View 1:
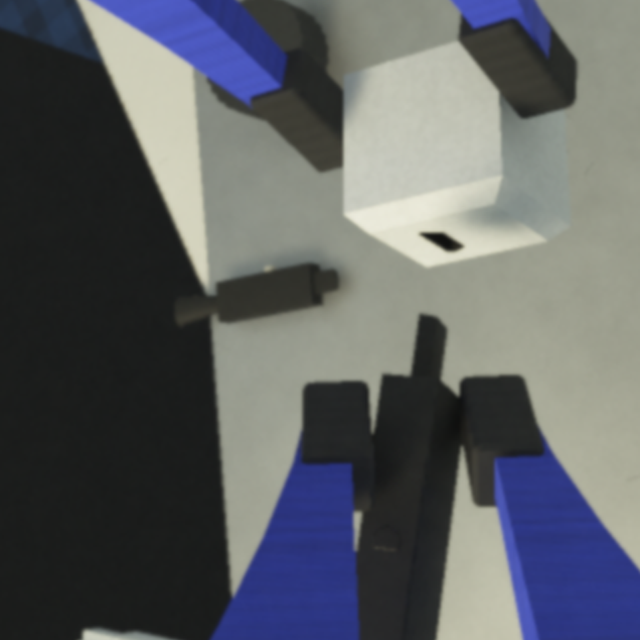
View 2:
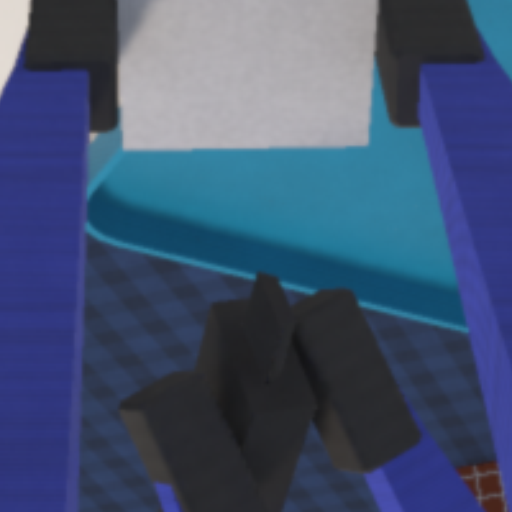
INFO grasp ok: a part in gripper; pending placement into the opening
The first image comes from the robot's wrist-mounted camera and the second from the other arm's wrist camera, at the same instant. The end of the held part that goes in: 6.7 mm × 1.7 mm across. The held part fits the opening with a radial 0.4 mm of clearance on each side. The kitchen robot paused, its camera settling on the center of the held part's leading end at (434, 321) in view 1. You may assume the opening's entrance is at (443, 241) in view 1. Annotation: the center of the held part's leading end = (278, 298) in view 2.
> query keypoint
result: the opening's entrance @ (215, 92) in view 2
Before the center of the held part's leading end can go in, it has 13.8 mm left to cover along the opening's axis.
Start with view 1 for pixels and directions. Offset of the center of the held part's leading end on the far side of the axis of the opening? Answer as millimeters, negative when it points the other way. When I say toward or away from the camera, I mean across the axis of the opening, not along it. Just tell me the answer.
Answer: -12.4
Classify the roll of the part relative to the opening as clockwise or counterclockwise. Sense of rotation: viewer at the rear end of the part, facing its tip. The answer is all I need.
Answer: clockwise
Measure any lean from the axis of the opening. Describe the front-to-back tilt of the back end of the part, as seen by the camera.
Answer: Leaning away from the camera
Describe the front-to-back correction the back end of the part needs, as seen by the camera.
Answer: Leaning toward the camera
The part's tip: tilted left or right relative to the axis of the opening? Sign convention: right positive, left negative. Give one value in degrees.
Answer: 9
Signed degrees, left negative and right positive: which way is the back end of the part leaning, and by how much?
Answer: -9°
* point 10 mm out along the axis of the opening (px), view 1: (445, 323)
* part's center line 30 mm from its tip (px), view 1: (395, 613)
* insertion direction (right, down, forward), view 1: [0.01, -0.94, 0.35]
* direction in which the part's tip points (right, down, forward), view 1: [0.15, -0.95, 0.26]
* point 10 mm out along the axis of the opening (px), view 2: (214, 172)
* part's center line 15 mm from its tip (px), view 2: (246, 407)
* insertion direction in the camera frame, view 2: [-0.05, -0.79, -0.61]
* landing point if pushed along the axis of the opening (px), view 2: (281, 187)
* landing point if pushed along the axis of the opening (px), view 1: (432, 200)
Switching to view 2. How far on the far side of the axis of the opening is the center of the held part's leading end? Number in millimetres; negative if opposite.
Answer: -11.0
